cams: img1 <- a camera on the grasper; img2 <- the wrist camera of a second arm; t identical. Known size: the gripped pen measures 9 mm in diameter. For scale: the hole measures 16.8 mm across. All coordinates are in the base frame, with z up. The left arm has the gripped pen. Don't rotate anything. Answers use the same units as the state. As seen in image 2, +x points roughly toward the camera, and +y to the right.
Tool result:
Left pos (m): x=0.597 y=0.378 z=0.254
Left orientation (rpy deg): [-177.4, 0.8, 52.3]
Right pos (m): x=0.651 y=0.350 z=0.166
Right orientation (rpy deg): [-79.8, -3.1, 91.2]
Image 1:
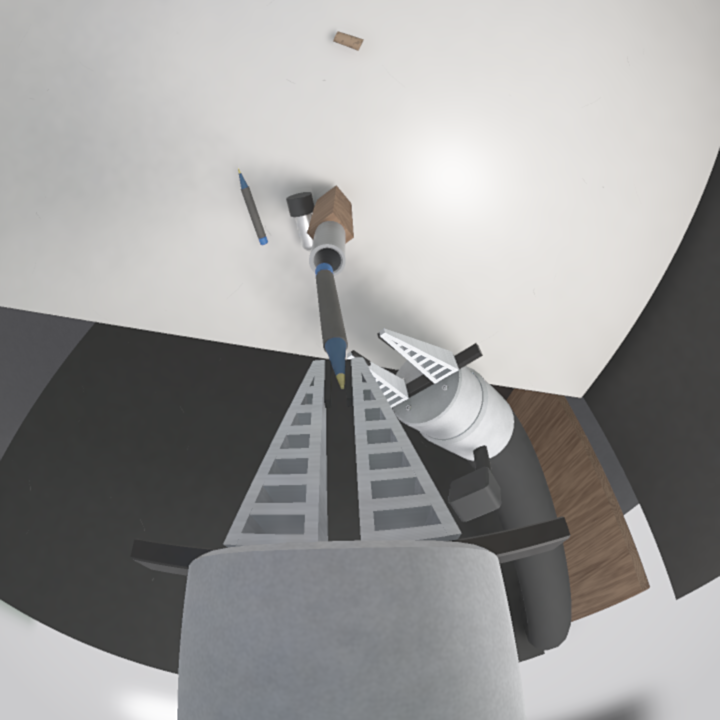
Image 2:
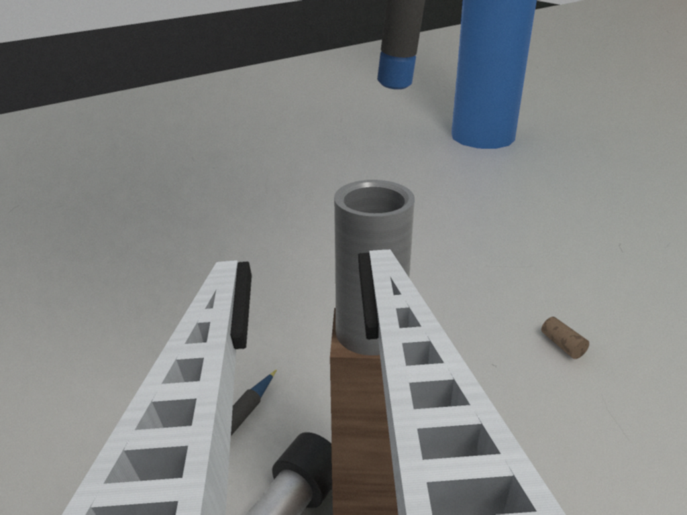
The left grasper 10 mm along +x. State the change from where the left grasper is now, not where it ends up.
x=0.010 y=0.000 z=0.000
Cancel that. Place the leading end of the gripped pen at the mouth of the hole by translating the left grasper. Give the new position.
x=0.603 y=0.373 z=0.225
